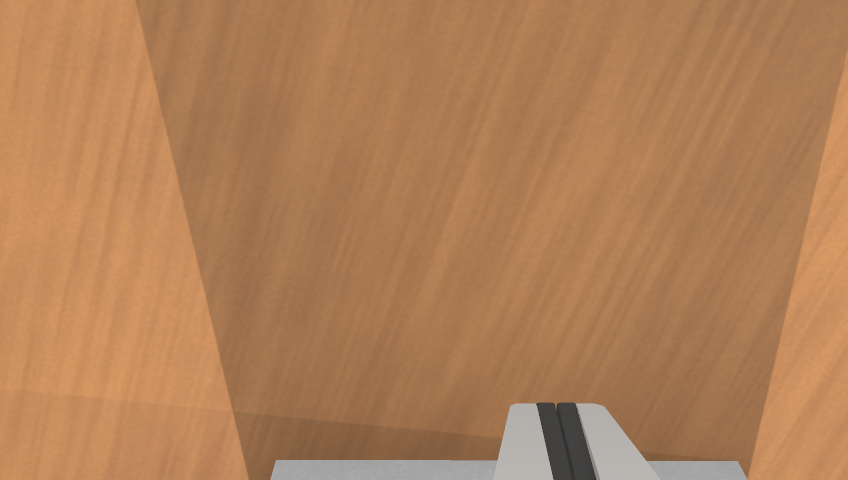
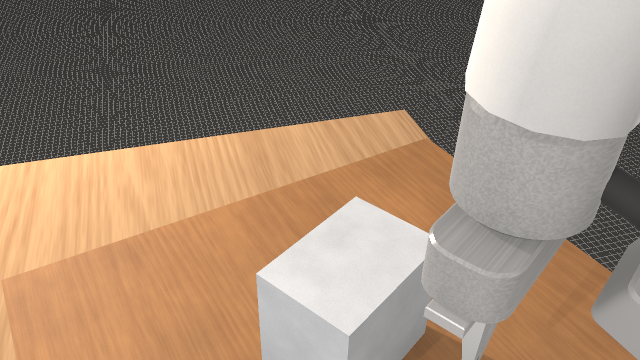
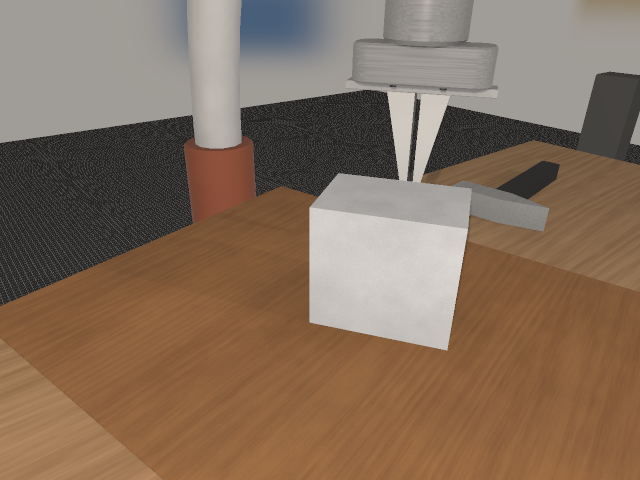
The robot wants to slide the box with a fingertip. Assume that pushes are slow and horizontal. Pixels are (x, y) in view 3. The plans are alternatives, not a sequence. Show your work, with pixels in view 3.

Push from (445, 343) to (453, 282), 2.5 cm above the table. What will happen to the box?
Center of mass: (389, 256)
Looking along the push, its line passes 4.3 cm right of the center of mass.
Pushing on the right turns it counterclockwise.
Answer: It slides, and turns counterclockwise by about 35° (seen from above).

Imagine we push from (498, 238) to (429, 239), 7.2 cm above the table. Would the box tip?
Center of mass: (389, 256)
The push is 7.2 cm up, and the edge of the base is 4.5 cm past the center of mass.
Tipping takes table friction over about 0.6, and most tables have less.
Answer: No.

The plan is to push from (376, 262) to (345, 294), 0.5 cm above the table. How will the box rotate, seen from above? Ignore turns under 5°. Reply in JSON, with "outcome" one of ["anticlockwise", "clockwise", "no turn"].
Center of mass: (389, 256)
Looking along the push, its line passes 2.9 cm right of the center of mass.
Pushing on the right turns it counterclockwise.
Answer: {"outcome": "anticlockwise"}

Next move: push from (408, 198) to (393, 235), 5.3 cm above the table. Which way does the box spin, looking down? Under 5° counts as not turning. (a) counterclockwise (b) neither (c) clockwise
Center of mass: (389, 256)
The line of the push goes through the center of mass.
That leaves almost no lever to turn it.
Answer: b

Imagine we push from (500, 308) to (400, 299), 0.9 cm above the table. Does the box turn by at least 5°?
Center of mass: (389, 256)
The line of the push goes through the center of mass.
That leaves almost no lever to turn it.
Answer: No
